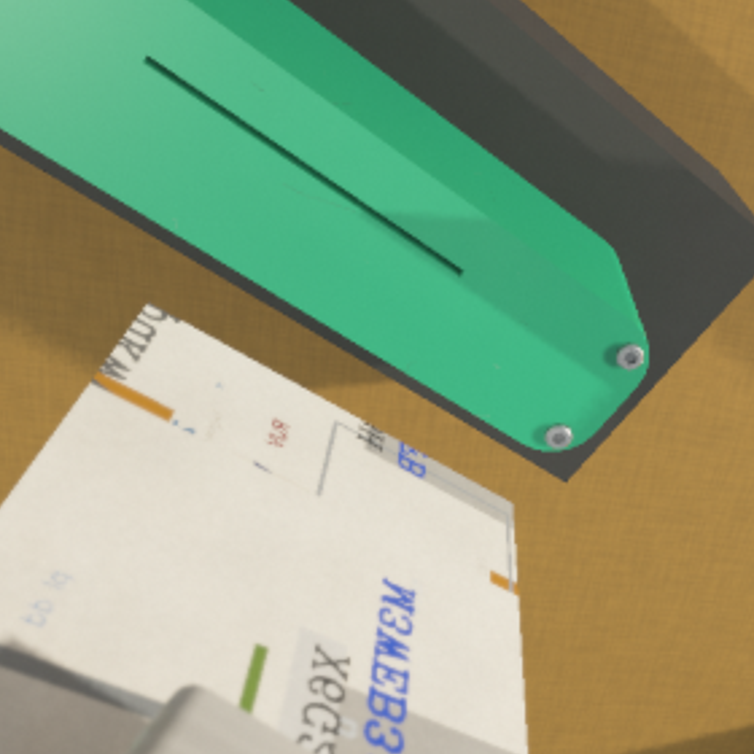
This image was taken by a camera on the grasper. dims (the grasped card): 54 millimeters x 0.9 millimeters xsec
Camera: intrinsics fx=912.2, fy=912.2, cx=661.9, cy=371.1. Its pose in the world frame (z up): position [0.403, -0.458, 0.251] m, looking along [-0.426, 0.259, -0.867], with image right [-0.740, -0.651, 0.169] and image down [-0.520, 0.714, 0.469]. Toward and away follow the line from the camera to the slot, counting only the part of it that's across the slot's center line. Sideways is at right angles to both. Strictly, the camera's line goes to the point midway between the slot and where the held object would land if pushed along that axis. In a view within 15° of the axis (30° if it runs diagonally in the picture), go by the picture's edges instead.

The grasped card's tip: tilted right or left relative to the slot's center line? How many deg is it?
left, 1°

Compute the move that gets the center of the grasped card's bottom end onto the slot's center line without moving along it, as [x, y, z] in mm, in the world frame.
[18.9, -13.1, 0.0]

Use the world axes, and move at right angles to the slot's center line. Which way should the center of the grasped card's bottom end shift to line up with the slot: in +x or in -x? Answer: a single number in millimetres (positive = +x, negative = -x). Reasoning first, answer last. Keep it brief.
Move right ≈ -15.2 mm, along [-0.97, -0.24, 0.00]
Move away from the camera ≈ -17.3 mm, along [-0.24, 0.97, 0.00]
x: -15.2 × -0.97 + -17.3 × -0.24 = 18.9 mm
Answer: 18.9

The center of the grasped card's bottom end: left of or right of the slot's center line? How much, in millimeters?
right, 15.2 mm

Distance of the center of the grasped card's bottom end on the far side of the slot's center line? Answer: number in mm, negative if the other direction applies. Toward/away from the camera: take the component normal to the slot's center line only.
17.3

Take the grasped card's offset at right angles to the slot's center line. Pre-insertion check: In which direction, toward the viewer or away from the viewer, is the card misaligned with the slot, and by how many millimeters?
Away from the viewer, 17.3 mm

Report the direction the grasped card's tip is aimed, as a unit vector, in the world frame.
[0.02, -0.01, -1.00]

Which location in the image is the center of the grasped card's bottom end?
(346,414)

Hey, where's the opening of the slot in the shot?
(316,174)

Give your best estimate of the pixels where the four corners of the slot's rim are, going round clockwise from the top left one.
(154,59), (459,267), (454,273), (149,66)

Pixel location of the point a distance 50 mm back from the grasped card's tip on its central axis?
(278,718)

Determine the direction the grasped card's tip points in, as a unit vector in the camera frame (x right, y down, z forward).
[-0.18, -0.49, 0.86]

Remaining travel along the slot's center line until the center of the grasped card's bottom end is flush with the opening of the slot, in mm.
36.5 mm

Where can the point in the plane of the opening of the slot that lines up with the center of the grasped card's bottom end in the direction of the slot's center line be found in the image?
(375,303)
